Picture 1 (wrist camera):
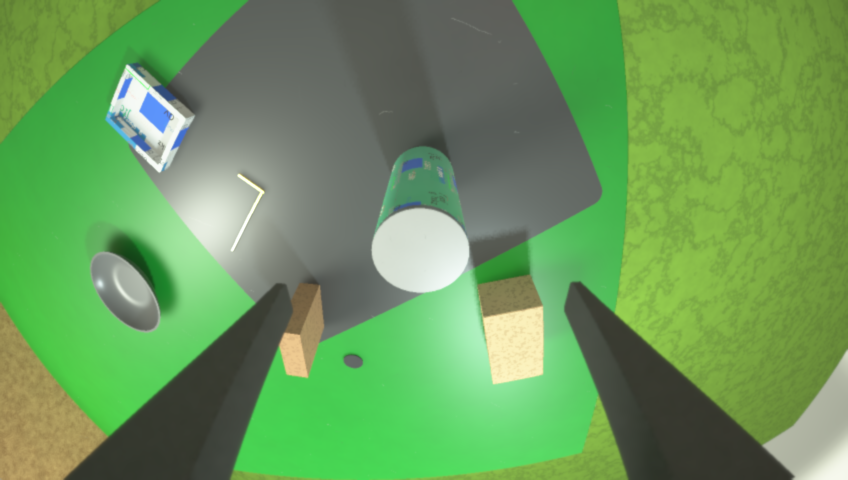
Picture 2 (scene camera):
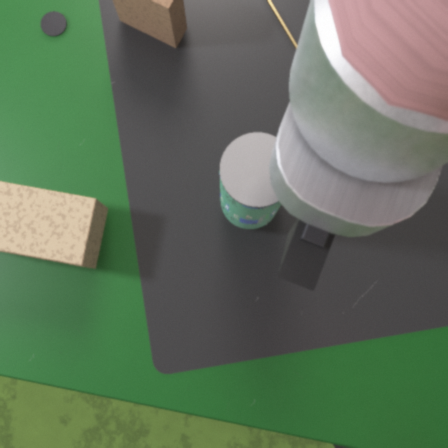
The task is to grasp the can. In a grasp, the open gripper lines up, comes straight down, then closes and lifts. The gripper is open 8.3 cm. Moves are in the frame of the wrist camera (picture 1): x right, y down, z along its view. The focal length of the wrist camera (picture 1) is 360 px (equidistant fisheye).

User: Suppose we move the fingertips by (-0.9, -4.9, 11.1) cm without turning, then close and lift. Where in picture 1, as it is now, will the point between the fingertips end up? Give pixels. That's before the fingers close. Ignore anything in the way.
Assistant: (411, 185)

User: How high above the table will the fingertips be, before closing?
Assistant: 9.9 cm

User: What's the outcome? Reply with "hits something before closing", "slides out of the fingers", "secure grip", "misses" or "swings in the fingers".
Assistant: slides out of the fingers
